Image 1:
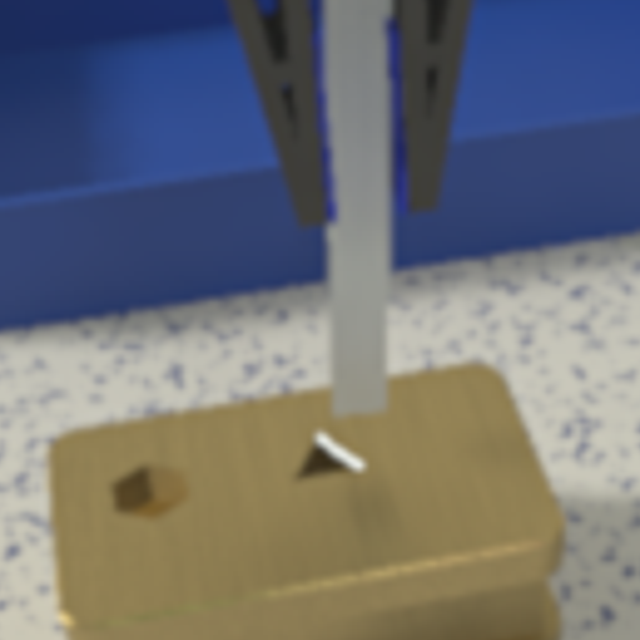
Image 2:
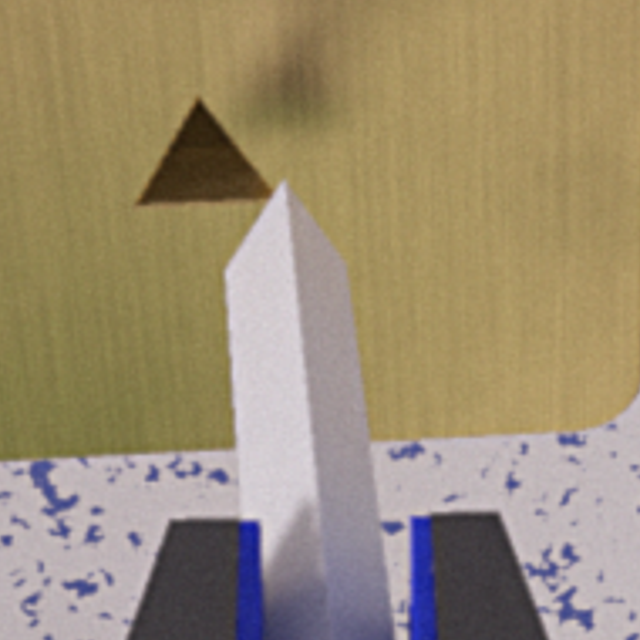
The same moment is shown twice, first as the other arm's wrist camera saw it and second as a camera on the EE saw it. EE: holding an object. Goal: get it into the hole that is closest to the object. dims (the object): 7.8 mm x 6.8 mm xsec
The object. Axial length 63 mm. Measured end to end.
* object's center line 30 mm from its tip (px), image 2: [316, 540]
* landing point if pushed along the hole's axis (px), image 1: [361, 452]
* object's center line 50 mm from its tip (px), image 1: [355, 83]
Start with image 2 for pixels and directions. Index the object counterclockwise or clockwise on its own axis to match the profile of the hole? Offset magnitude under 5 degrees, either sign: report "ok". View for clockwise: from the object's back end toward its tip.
ok
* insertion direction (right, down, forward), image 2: [-0.08, -0.52, 0.85]
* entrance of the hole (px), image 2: [204, 169]
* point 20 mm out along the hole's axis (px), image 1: [311, 352]
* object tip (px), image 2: [285, 238]
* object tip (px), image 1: [357, 403]
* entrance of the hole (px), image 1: [323, 460]
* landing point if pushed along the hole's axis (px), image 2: [286, 161]
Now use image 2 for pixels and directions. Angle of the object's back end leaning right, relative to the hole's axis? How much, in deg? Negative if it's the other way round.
4
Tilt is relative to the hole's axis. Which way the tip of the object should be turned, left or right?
It should be turned to the right.
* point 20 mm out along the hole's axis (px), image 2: [192, 344]
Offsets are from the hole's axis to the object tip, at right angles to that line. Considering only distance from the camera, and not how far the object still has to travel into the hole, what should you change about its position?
Move it farther from the camera
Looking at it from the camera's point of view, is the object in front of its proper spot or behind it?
front
